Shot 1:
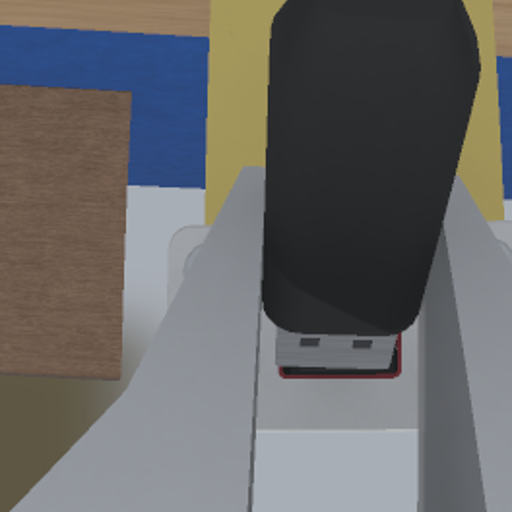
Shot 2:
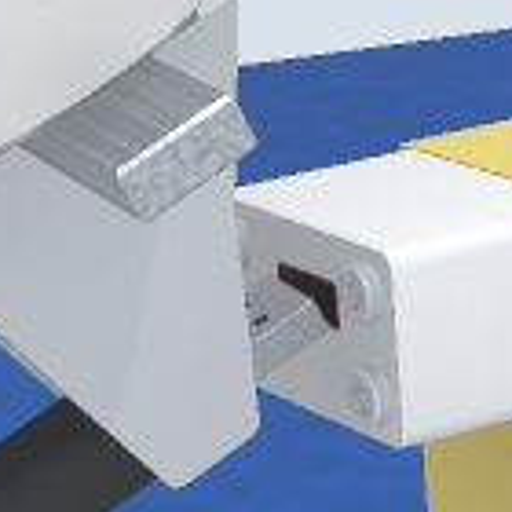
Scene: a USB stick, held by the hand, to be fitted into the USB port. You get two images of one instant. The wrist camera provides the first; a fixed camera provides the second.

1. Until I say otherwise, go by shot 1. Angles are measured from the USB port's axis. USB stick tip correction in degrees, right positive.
6
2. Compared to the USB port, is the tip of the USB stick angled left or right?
Left.
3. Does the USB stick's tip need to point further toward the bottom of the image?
No
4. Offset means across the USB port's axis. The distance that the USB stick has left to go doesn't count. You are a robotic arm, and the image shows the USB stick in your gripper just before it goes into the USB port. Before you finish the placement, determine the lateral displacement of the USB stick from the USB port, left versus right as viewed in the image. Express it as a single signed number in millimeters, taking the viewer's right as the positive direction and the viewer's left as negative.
-1 mm
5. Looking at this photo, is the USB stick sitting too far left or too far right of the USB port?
It's sitting too far left.
